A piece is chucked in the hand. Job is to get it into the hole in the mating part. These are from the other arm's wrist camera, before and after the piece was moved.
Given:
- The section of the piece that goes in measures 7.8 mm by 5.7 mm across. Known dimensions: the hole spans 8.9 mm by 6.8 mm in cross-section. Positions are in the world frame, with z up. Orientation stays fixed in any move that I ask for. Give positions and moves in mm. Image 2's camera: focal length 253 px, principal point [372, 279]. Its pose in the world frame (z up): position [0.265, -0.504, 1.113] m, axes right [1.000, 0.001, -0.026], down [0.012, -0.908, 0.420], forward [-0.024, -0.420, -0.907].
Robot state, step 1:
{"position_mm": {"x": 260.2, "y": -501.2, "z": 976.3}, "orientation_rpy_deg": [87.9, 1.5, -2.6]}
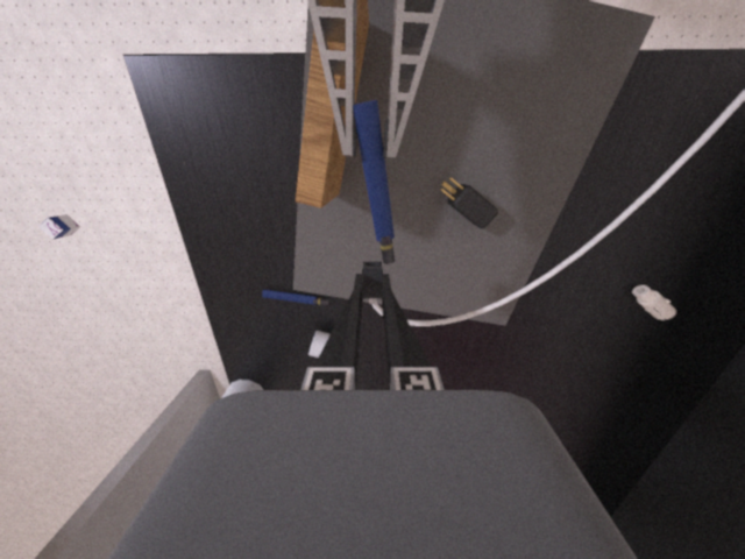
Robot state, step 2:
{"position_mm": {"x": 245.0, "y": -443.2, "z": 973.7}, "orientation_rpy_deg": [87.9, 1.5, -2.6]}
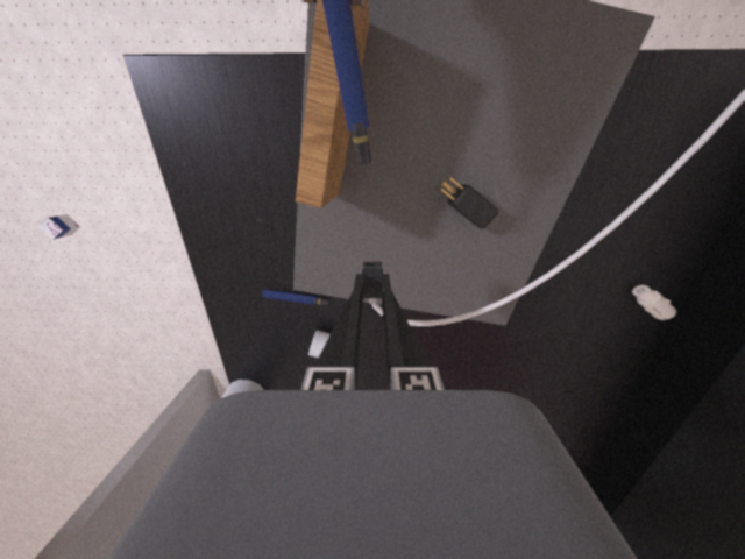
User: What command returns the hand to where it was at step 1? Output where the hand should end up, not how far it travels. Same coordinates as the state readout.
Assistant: {"x": 260.2, "y": -501.2, "z": 976.3}
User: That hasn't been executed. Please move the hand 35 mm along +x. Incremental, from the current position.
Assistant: {"x": 35.0, "y": 0.0, "z": 0.0}
